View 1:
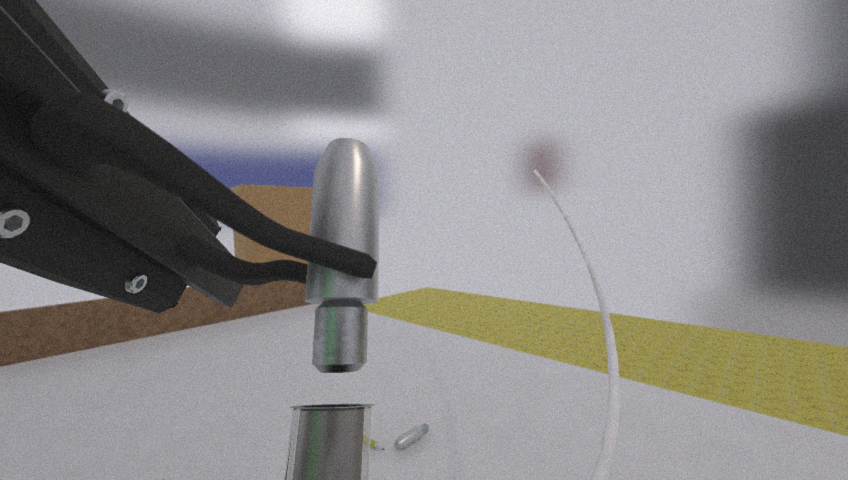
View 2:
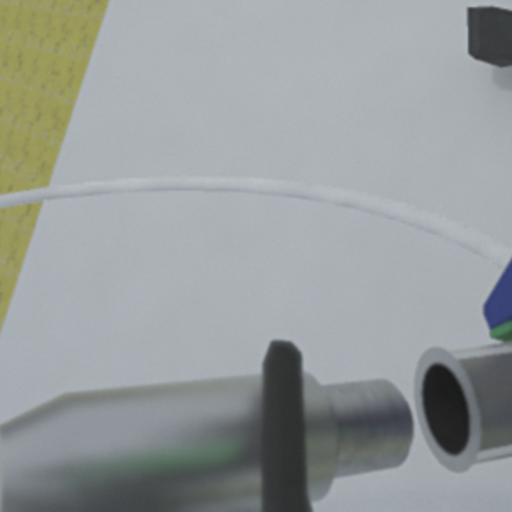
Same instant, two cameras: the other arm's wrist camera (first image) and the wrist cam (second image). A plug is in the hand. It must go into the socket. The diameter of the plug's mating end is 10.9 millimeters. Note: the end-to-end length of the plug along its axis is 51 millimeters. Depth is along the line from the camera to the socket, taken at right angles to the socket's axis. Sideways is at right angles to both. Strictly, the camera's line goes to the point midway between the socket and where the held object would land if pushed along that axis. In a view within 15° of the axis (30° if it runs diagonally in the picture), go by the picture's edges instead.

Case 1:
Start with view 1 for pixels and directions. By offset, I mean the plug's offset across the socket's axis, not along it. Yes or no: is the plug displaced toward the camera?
No
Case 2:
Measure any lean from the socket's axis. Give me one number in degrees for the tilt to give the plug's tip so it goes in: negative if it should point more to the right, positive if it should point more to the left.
+2°
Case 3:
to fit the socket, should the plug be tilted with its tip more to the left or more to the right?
left
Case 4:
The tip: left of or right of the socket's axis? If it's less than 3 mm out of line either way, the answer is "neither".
neither
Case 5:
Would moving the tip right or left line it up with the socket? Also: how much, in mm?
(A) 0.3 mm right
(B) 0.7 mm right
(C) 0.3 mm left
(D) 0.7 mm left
D
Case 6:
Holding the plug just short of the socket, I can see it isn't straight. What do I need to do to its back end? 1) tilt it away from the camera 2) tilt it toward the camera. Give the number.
1
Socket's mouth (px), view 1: (333, 406)
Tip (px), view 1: (339, 371)
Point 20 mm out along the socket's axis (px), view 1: (341, 301)
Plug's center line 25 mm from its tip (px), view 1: (344, 251)
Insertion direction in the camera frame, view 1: [0.01, 0.92, -0.39]
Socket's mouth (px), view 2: (445, 408)
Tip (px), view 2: (396, 420)
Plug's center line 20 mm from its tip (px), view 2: (261, 440)
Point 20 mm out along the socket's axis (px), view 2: (308, 431)
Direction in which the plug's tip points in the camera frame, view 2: [0.89, 0.08, 0.46]
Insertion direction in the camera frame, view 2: [0.93, 0.01, 0.37]
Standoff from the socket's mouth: 6.2 mm
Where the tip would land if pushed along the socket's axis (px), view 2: (436, 414)
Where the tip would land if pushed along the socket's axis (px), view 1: (336, 405)
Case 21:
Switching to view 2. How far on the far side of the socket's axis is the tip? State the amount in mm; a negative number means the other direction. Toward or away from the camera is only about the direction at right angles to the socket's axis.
2.5
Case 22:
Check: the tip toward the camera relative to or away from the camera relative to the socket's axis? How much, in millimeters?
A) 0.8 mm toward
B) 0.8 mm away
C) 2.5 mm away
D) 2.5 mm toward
C
